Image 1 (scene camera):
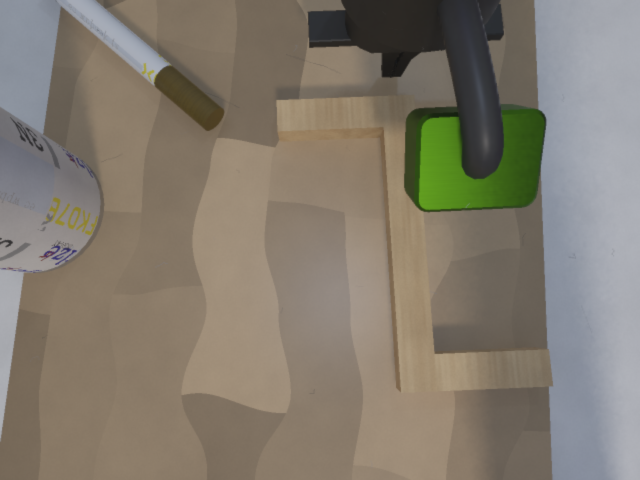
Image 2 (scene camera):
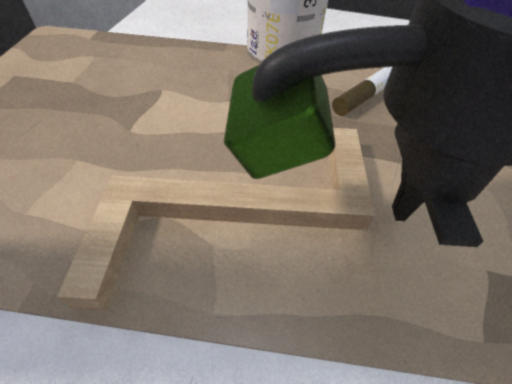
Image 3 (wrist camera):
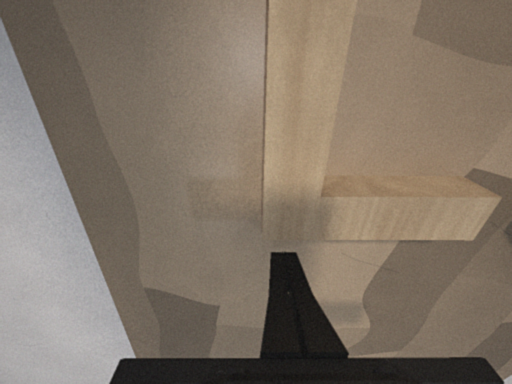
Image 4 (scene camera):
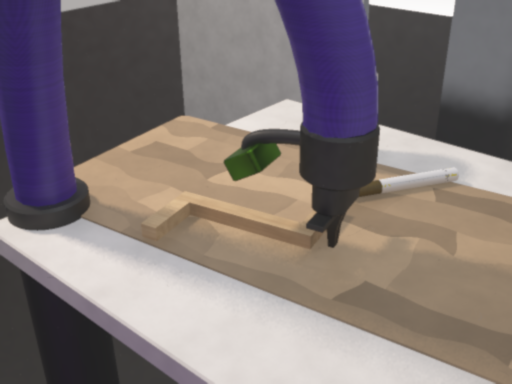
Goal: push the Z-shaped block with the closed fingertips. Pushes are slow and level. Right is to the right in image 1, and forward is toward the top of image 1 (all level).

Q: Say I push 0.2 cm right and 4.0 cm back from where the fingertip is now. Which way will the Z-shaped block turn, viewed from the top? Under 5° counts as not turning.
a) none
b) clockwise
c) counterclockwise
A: a
